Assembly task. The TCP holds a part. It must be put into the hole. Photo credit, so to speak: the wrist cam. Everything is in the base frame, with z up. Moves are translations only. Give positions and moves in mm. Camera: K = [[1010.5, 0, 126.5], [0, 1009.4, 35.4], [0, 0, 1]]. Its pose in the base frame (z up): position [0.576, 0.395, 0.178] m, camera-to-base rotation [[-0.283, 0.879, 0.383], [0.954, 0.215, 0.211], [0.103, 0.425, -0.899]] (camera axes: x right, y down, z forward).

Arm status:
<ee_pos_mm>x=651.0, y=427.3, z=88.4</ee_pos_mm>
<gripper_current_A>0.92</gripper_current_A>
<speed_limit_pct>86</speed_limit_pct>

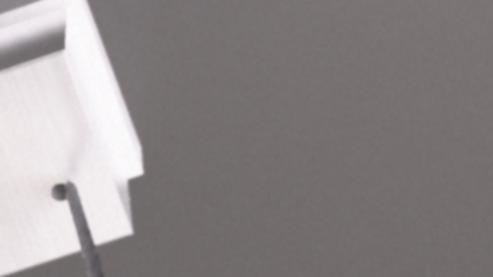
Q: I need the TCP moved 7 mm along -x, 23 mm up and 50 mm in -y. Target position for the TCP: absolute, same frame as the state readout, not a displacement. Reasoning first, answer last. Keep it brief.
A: Now at x=651.0, y=427.3, z=88.4
Move by x=-7.0, y=-50.0, z=23.0
x: 651.0 - 7.0 = 644.0
y: 427.3 - 50.0 = 377.3
z: 88.4 + 23.0 = 111.4
Answer: x=644.0, y=377.3, z=111.4

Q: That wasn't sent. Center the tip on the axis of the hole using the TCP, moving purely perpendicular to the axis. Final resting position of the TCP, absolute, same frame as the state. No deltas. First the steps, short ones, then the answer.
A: Now at x=651.0, y=427.3, z=88.4
Move by x=2.3, y=-0.7, z=0.3
x: 651.0 + 2.3 = 653.3
y: 427.3 - 0.7 = 426.6
z: 88.4 + 0.3 = 88.7
Answer: x=653.3, y=426.6, z=88.7

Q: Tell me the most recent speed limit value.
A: 86%
